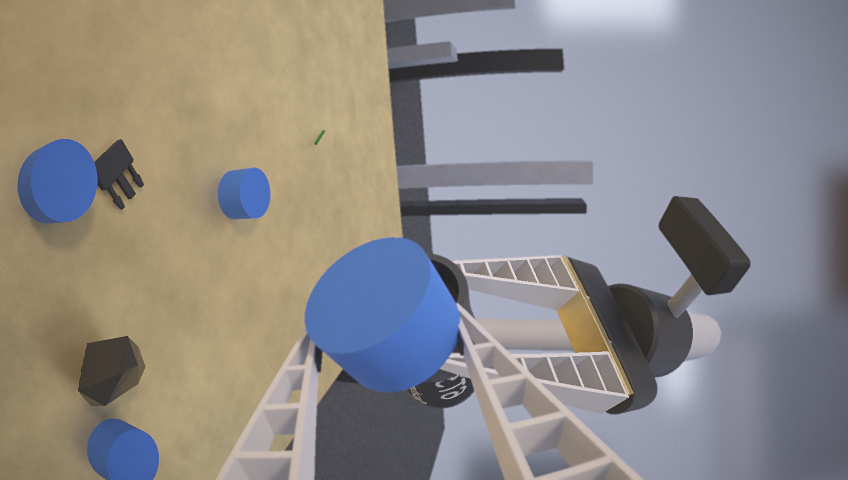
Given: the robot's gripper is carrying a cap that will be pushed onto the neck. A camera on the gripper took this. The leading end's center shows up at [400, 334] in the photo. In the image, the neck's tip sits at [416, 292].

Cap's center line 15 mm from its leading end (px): [381, 312]
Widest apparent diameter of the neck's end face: 99 px
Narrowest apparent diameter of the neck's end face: 82 px
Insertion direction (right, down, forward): [0.15, 0.64, 0.75]
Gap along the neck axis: 7 mm
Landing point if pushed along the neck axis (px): [404, 342]
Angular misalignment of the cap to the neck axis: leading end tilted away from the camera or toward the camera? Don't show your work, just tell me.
Toward
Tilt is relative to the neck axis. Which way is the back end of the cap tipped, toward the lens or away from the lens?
Away from the lens
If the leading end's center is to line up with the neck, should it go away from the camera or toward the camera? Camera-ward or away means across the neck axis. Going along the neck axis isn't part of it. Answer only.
Away
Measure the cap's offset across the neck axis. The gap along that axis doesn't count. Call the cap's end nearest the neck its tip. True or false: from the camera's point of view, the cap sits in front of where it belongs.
True
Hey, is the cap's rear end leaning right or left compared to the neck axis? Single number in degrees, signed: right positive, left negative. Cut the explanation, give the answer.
-12
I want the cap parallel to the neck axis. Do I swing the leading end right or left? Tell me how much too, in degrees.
Left, 12 degrees
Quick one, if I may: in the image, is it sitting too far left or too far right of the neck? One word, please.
left
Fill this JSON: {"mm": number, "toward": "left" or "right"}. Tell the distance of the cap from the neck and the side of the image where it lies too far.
{"mm": 11, "toward": "left"}
